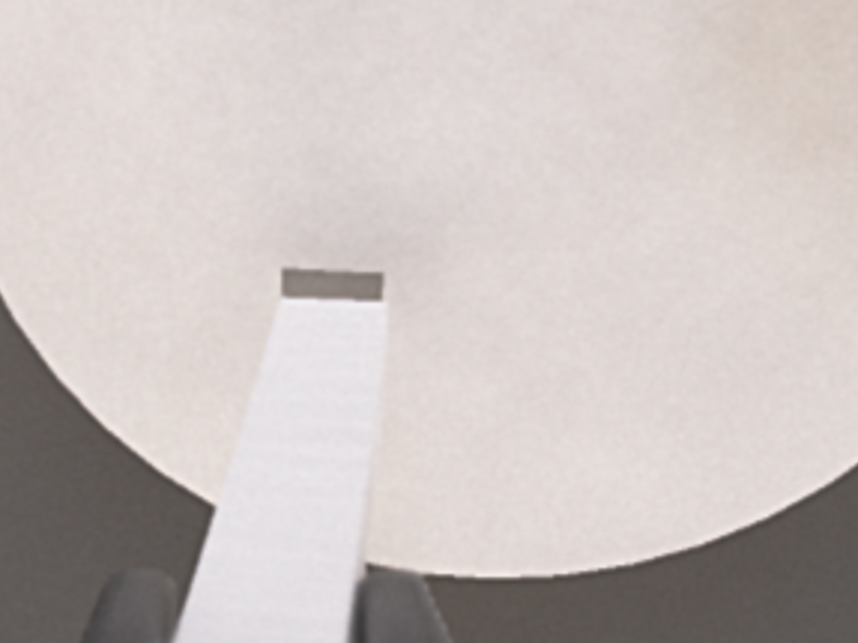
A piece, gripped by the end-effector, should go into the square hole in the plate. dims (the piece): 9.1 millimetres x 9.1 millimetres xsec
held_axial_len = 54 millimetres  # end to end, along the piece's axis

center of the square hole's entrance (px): (330, 314)
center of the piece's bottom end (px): (333, 347)
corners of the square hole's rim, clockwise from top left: (281, 267), (384, 272), (379, 360), (278, 354)
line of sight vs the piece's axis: 27°
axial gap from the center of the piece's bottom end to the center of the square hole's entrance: 11 mm
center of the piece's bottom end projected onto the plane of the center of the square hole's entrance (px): (340, 291)
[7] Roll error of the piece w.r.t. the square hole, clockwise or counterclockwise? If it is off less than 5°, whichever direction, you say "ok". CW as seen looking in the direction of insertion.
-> ok
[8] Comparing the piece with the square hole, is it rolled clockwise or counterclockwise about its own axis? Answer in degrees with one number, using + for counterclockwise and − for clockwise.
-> 2
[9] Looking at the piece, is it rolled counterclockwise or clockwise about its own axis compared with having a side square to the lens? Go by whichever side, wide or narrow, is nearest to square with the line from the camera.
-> counterclockwise
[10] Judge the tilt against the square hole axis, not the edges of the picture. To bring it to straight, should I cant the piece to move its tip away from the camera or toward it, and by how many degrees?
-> Tip toward the camera, 3°
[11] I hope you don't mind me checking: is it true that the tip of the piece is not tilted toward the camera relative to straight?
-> Yes
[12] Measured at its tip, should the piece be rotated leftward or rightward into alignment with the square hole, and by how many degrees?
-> Leftward, 2°
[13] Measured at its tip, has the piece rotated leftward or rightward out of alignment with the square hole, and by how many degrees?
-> Rightward, 2°
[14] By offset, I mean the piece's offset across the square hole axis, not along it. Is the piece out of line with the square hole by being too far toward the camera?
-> Yes
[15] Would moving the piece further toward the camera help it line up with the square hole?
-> No
